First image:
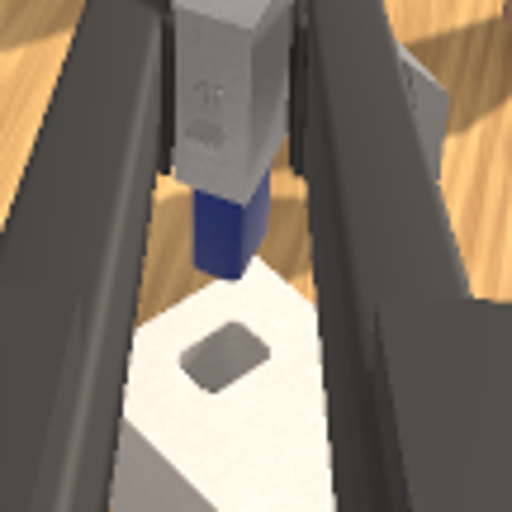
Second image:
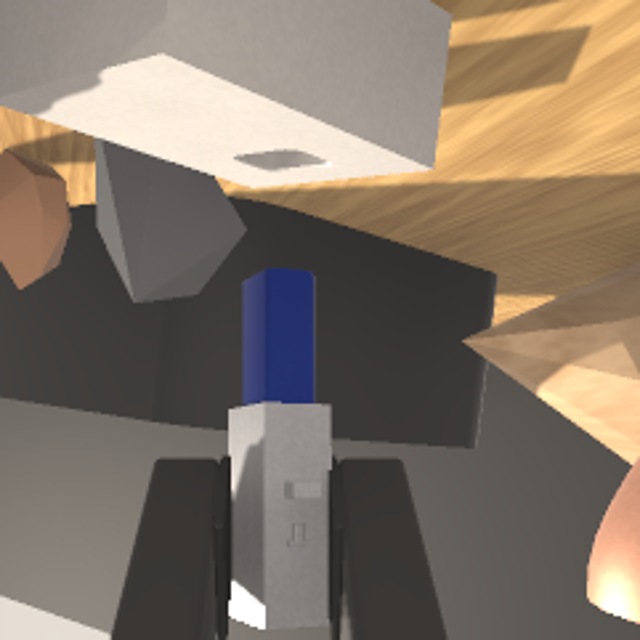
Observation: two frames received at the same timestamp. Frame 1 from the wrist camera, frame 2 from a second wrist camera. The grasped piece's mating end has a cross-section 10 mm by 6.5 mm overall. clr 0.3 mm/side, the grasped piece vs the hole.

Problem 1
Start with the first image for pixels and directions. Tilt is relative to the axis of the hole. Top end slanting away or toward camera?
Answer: toward

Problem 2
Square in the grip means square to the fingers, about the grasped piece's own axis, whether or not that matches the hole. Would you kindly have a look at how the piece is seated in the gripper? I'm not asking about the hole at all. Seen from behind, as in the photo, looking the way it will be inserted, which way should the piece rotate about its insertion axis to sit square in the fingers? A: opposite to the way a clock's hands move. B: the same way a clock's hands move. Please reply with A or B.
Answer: A

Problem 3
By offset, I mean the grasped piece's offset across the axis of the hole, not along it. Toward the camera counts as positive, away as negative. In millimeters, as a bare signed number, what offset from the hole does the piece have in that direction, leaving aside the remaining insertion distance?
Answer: -5.4

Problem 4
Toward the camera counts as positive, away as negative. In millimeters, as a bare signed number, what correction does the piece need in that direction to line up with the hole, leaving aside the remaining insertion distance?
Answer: 5.4

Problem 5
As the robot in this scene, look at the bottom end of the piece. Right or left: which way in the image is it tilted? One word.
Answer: right

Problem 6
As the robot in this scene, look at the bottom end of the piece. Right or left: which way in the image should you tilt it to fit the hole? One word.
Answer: left

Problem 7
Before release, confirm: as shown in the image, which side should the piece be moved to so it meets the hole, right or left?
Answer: Right

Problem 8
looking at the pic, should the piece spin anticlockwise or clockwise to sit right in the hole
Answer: clockwise
